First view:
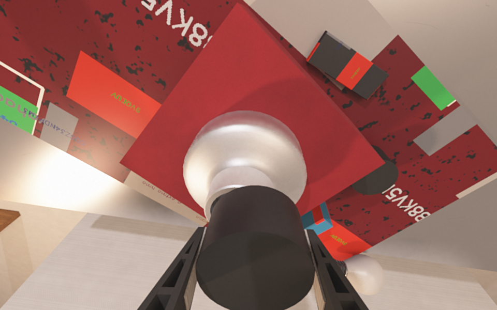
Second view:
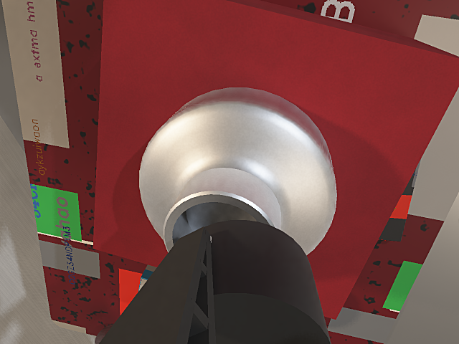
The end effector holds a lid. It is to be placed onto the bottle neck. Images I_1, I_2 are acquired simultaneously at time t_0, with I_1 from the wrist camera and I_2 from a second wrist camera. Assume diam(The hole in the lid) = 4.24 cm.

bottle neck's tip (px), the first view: (239, 214)
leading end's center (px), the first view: (255, 223)
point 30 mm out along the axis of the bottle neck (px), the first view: (233, 262)
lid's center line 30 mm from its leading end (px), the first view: (254, 274)
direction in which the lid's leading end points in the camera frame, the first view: [0.04, -0.40, 0.91]
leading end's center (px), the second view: (240, 280)
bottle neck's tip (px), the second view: (219, 243)
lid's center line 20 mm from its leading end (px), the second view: (239, 329)
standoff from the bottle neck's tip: 10.7 mm
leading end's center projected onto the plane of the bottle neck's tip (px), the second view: (244, 259)
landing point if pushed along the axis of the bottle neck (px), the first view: (256, 208)
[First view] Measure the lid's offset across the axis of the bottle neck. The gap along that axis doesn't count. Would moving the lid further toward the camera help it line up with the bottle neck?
No
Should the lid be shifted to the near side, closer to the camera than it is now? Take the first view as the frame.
No
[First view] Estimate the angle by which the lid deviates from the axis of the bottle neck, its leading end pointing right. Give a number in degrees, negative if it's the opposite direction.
-1
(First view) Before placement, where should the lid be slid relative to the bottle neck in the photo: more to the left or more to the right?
It should be slid more to the left.
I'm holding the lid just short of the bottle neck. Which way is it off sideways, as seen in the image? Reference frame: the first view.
Right.
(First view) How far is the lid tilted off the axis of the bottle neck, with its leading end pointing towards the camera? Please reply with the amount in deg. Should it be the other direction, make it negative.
-8
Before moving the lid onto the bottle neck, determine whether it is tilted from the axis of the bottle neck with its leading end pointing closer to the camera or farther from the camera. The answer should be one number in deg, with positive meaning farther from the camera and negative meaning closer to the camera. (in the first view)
8
